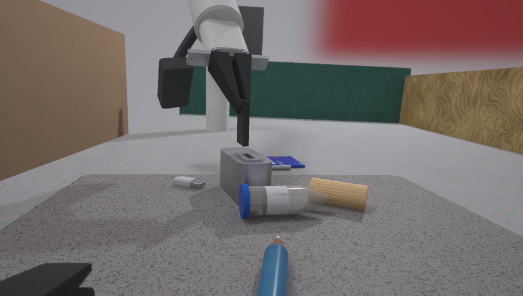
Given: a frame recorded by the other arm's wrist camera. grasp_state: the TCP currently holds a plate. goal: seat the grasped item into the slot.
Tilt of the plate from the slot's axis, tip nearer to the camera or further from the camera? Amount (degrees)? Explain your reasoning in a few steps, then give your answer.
If it were straight, the plate would be seen about 79° from end-on
It's seen about 76° from end-on
Its top leans 79 - 76 = 3° nearer to the camera, so its tip points further from the camera
So: further, 3 degrees
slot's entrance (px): [248, 156]
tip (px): [242, 144]
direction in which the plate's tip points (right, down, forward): [-0.03, 0.97, 0.25]
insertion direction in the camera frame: [-0.05, 0.98, 0.19]
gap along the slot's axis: 9.1 mm
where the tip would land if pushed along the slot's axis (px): [242, 152]
